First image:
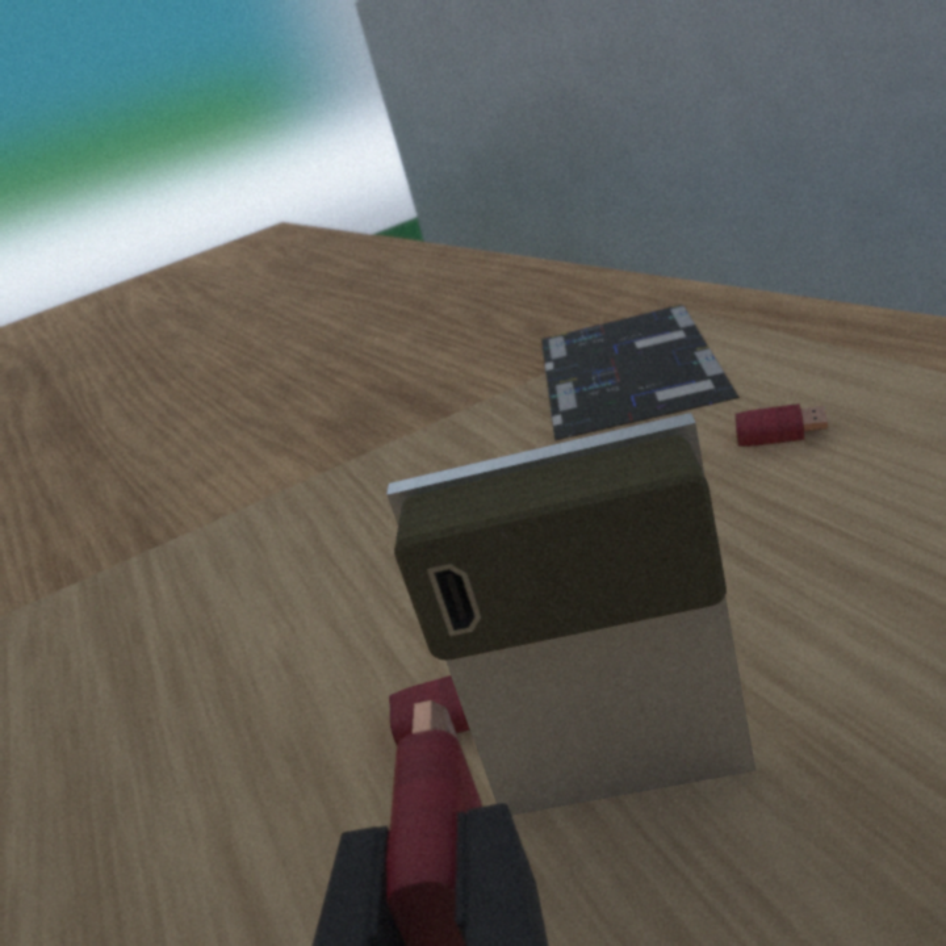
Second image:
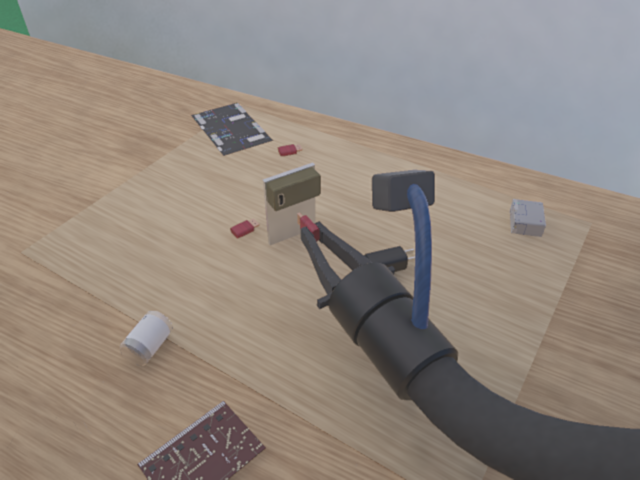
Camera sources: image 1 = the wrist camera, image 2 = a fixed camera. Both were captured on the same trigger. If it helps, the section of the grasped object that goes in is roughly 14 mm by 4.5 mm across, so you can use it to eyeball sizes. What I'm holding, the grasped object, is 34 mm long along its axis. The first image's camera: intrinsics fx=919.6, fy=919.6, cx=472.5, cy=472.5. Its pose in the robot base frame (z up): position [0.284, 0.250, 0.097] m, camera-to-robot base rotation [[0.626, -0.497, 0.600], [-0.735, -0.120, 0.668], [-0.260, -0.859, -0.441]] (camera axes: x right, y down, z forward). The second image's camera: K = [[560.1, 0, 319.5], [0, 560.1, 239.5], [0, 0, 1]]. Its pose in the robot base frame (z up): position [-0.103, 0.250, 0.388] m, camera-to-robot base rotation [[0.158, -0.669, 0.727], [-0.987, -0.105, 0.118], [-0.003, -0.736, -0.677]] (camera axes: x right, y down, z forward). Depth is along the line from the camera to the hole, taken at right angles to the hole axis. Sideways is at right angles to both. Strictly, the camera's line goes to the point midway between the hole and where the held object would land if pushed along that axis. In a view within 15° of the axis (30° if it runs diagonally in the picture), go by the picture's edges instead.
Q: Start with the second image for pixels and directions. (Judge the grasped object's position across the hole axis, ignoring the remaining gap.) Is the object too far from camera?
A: No

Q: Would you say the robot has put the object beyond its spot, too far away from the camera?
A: No

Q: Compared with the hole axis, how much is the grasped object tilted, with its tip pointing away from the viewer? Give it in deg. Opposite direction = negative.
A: -2

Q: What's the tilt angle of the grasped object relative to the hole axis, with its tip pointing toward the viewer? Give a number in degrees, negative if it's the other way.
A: 2
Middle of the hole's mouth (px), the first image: (456, 599)
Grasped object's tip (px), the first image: (441, 732)
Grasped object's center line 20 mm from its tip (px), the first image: (438, 836)
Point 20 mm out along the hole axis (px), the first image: (453, 663)
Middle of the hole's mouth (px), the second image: (281, 199)
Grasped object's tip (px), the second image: (299, 217)
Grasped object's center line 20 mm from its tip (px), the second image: (308, 228)
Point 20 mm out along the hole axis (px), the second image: (289, 209)
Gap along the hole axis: 41.6 mm
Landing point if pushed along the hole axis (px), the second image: (281, 196)
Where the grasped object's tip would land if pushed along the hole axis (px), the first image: (450, 583)

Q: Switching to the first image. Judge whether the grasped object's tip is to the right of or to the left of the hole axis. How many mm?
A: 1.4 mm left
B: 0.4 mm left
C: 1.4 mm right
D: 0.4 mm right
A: A
